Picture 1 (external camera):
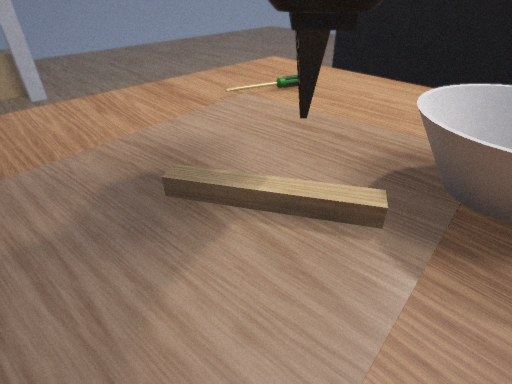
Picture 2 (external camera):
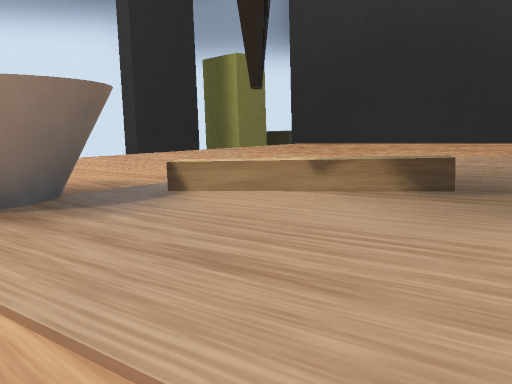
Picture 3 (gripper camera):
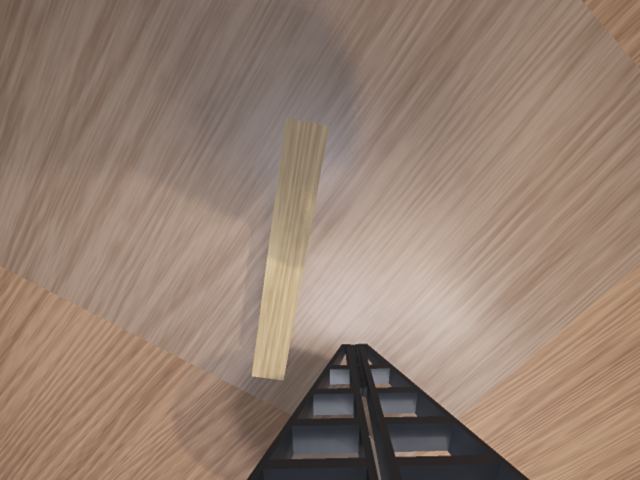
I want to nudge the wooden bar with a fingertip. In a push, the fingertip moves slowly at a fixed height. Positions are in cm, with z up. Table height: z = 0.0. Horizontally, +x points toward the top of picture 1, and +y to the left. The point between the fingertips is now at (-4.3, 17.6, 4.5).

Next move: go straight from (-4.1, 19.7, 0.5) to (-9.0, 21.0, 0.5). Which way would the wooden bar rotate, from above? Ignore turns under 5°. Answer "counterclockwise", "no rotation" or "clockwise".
counterclockwise
